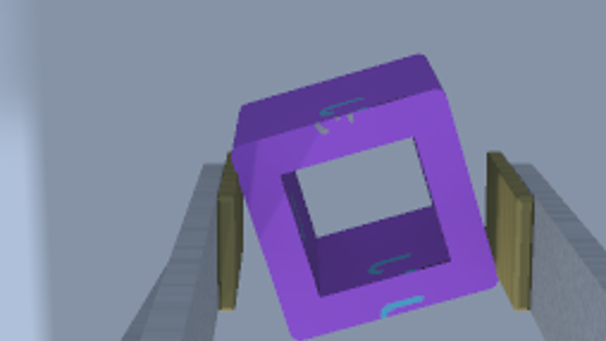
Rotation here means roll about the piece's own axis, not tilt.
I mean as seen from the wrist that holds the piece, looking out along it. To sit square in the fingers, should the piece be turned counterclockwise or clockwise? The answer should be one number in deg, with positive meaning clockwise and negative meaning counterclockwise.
17
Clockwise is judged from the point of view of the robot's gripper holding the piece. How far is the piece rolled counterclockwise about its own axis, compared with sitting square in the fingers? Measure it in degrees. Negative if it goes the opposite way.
17
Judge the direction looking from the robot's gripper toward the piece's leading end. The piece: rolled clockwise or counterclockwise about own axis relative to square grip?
Counterclockwise
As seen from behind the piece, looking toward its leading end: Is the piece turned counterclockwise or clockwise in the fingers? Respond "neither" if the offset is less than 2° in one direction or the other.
Counterclockwise
